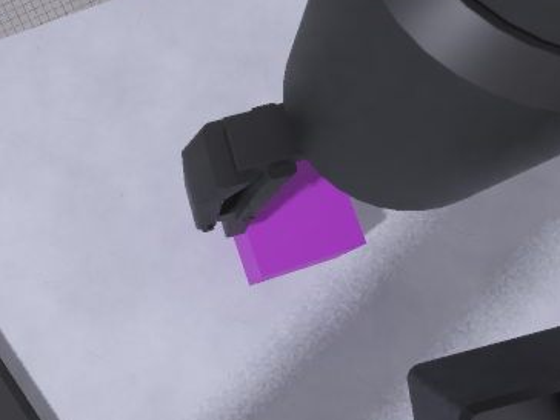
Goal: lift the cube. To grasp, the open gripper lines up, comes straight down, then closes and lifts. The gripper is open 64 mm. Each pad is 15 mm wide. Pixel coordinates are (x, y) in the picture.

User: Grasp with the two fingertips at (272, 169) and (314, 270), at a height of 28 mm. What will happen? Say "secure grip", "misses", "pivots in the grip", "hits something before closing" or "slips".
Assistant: secure grip
